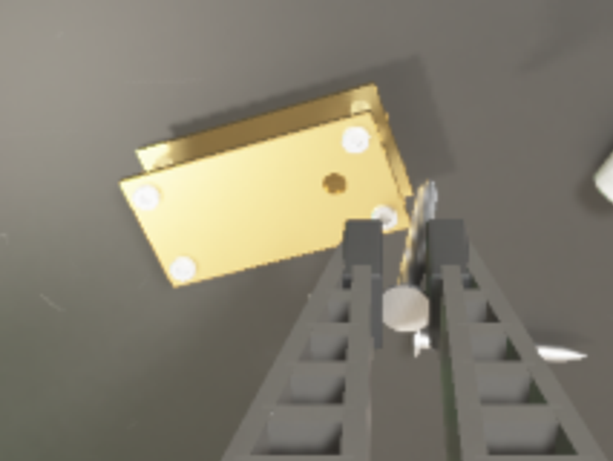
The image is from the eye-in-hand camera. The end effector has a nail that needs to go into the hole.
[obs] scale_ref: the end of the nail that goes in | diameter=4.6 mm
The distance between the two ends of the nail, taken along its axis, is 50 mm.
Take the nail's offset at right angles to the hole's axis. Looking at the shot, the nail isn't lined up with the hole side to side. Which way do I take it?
Left

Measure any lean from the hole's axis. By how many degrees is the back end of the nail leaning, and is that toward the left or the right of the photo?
5°, toward the left.

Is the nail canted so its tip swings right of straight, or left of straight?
Right

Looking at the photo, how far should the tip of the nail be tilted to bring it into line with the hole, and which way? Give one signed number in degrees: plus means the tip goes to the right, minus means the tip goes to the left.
-5°

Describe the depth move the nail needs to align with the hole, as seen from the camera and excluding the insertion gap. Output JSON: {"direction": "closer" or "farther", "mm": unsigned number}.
{"direction": "farther", "mm": 11.6}

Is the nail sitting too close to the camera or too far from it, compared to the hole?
Too close

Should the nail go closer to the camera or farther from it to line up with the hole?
Farther
